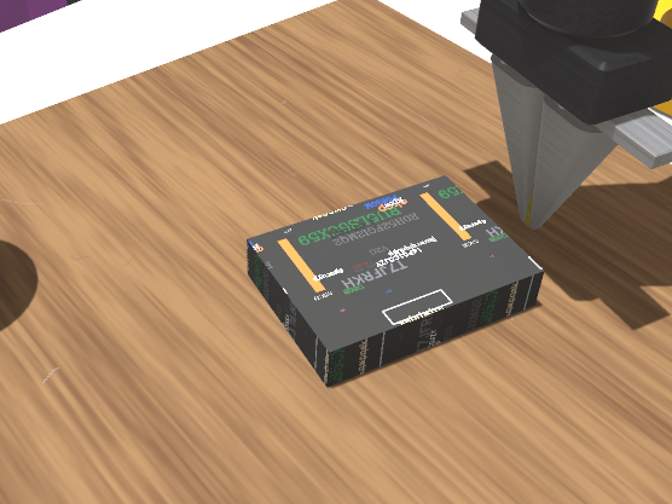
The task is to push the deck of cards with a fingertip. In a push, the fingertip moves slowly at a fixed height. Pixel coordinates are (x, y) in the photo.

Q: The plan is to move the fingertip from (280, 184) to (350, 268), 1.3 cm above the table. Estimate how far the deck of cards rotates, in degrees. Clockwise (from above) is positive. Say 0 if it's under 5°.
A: -20
